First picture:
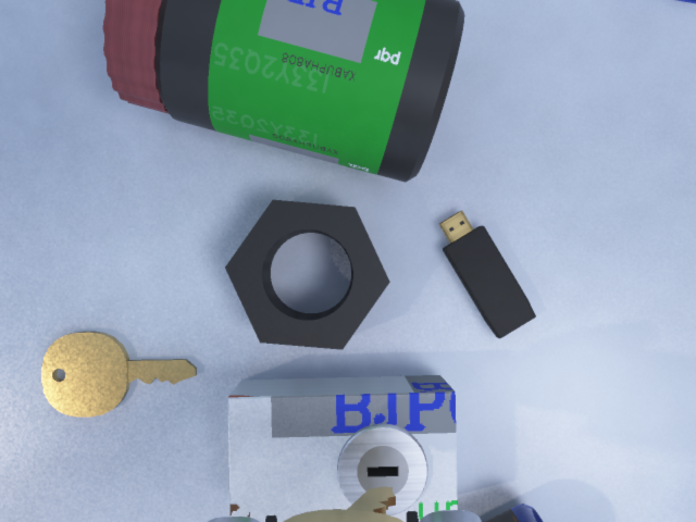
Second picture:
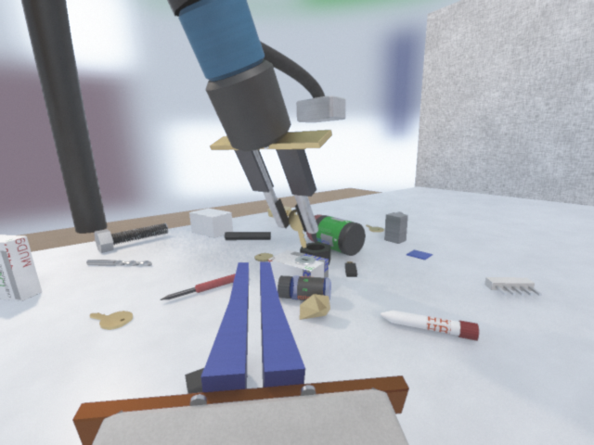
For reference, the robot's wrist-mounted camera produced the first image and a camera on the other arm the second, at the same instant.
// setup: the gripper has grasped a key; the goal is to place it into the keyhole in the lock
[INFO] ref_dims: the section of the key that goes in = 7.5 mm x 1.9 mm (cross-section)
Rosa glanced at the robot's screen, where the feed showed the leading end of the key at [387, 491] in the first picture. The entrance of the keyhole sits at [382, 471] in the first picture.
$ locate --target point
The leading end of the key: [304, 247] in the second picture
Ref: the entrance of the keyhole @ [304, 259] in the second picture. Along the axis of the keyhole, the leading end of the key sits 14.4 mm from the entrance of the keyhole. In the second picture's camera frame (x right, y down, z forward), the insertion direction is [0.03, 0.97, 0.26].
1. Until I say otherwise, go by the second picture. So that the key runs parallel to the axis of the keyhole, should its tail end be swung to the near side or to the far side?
near side
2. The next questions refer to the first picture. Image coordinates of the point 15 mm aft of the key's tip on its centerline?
[369, 510]
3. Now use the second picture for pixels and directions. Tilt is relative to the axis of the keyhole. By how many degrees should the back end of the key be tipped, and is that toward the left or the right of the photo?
12.8°, toward the right.
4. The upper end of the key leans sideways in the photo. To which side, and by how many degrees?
Left, 12.8°
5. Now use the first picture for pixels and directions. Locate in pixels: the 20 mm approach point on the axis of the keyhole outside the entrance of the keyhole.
[390, 503]
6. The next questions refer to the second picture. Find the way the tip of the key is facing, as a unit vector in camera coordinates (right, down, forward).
[0.24, 0.97, -0.04]
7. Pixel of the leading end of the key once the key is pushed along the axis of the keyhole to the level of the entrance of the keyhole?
[305, 259]
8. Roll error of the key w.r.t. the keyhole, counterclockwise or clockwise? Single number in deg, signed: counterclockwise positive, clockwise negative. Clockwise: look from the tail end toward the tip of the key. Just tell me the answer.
0.0
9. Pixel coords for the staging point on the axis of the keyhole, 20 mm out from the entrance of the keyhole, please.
[304, 243]
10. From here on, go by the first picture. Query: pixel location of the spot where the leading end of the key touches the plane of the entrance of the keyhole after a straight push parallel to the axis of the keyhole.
[382, 469]
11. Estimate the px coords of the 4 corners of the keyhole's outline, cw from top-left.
[367, 467], [398, 466], [398, 476], [367, 477]
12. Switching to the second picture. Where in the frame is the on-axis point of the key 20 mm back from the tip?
[300, 230]
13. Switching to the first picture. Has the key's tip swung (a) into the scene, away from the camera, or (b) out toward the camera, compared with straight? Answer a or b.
a
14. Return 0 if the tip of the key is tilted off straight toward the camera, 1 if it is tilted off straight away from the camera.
1
